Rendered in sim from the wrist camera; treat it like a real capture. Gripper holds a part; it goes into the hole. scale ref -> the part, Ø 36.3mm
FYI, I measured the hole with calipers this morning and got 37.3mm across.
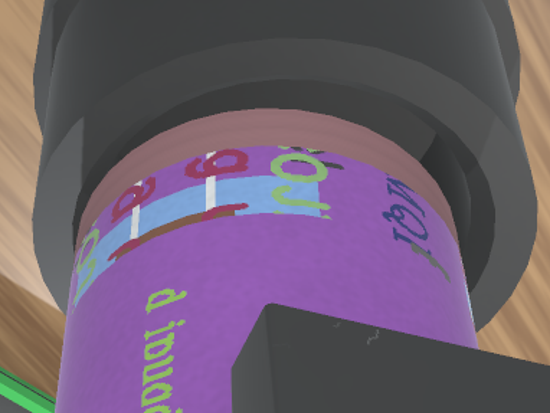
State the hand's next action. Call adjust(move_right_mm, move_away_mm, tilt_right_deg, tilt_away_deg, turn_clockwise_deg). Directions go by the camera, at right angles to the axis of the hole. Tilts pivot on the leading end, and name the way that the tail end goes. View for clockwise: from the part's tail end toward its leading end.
adjust(1.7, 1.4, 0, 2, 0)
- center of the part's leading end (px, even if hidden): (264, 246)
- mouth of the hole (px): (281, 242)
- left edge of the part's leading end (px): (99, 253)
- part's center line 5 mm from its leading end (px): (265, 282)
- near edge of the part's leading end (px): (257, 113)
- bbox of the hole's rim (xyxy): [93, 93, 473, 366]
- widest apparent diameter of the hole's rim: 380 px
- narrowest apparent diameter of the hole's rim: 272 px
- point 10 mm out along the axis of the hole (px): (285, 317)
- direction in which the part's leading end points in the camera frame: [0.06, -0.67, 0.74]
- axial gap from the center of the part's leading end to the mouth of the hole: 1.8 mm
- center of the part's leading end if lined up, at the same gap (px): (281, 255)
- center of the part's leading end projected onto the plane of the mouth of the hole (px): (263, 233)
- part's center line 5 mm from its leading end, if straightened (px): (265, 283)
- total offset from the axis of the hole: 2.1 mm
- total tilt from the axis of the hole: 2°
